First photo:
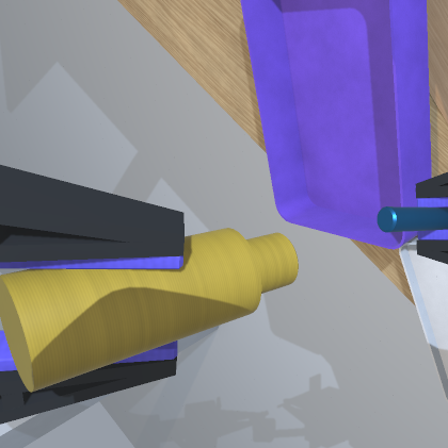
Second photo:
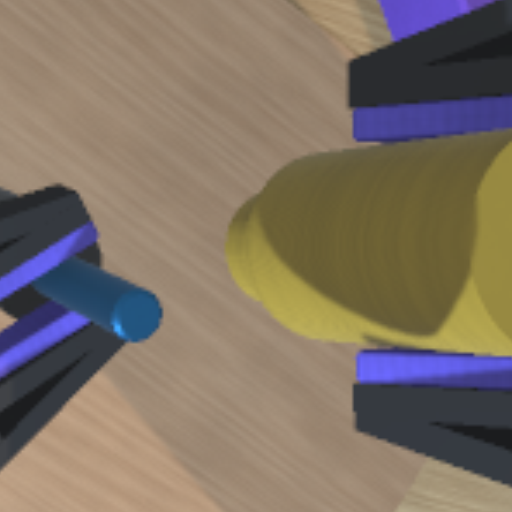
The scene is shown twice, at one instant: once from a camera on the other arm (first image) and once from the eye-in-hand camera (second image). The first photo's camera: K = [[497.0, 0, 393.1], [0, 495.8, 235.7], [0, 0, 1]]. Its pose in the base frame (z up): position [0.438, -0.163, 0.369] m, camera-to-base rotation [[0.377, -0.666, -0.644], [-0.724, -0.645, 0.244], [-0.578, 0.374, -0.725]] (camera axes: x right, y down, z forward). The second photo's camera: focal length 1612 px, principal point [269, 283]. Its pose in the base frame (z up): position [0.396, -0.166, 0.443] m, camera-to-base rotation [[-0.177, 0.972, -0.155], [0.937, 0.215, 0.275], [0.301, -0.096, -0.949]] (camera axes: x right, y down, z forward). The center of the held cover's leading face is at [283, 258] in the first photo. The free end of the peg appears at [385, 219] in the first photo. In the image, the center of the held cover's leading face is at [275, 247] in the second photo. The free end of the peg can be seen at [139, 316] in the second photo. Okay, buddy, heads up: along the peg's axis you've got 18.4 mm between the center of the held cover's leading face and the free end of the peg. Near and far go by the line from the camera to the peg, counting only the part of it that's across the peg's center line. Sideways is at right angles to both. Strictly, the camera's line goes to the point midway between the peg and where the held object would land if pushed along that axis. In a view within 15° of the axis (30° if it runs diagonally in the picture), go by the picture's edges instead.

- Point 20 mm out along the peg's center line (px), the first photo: [304, 220]
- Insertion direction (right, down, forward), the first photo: [0.64, -0.04, 0.77]
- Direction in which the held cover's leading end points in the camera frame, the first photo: [0.67, -0.20, 0.71]
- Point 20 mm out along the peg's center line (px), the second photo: [240, 367]
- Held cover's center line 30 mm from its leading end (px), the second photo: [487, 243]
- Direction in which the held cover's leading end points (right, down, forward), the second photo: [-0.46, -0.01, 0.89]
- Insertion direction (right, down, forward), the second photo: [-0.48, -0.19, 0.86]
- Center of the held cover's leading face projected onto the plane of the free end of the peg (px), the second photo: [179, 213]
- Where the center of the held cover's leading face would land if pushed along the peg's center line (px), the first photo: [356, 252]
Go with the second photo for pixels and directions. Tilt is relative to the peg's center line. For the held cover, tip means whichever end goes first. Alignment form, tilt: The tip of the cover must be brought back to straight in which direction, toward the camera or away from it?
The tip must be brought back 5° toward the camera.
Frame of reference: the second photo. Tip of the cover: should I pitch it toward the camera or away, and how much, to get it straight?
Toward, 5°
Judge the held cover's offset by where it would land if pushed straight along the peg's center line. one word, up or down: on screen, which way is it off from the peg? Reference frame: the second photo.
up
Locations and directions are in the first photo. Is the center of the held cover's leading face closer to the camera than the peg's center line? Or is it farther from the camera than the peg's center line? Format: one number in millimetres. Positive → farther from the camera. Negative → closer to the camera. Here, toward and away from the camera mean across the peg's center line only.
8.0
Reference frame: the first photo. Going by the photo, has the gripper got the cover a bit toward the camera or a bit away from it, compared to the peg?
A bit away from the camera, 8.0 mm.
